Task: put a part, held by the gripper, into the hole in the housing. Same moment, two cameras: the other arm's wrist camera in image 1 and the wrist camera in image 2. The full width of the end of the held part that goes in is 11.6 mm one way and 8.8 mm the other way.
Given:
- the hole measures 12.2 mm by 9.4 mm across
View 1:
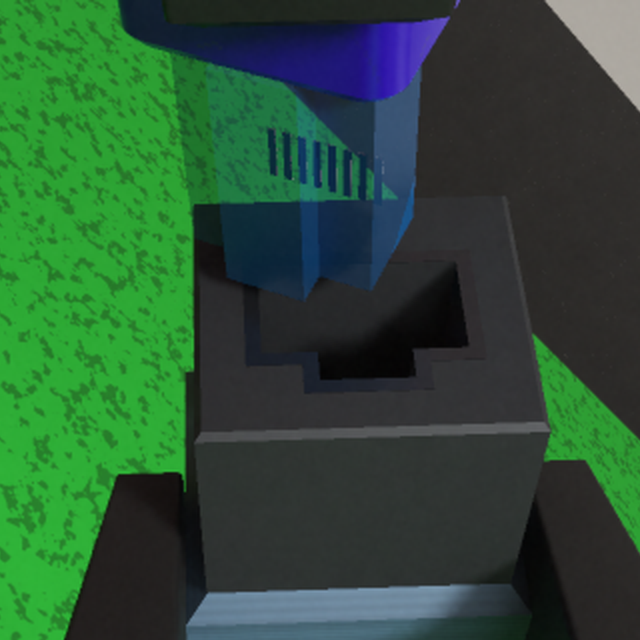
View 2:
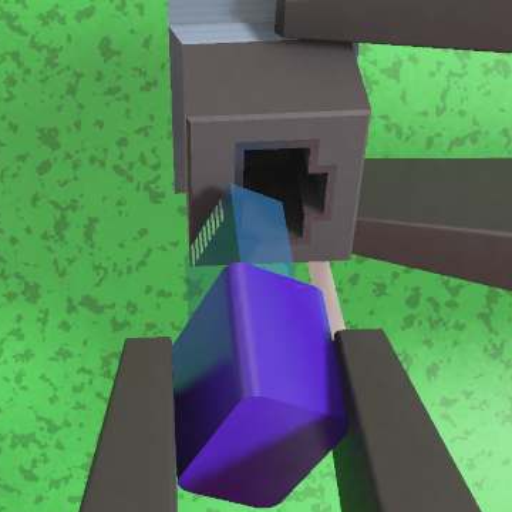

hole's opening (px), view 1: (361, 306)
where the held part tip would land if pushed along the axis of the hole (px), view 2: (230, 221)
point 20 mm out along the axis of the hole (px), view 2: (292, 315)
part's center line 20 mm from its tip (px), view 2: (248, 357)
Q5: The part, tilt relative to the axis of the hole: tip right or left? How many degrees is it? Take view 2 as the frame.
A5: 1° left
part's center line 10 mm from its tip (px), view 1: (298, 92)
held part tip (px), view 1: (303, 231)
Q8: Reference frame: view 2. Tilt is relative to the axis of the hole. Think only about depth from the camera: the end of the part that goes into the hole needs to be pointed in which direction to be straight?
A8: Away from the camera
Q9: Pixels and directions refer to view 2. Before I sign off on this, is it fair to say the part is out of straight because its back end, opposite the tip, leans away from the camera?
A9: Yes
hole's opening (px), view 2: (274, 195)
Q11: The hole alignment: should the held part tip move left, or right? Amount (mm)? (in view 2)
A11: 5.3 mm right
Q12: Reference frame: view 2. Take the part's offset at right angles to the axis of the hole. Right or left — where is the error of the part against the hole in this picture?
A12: Left
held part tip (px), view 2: (231, 229)
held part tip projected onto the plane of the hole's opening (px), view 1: (303, 250)
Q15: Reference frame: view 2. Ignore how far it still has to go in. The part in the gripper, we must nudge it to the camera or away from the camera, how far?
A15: To the camera, 2.5 mm.
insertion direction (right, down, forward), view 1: [0.00, 0.53, 0.85]
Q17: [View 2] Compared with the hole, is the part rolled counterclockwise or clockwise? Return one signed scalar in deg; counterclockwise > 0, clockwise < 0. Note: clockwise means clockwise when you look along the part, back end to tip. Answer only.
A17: -27
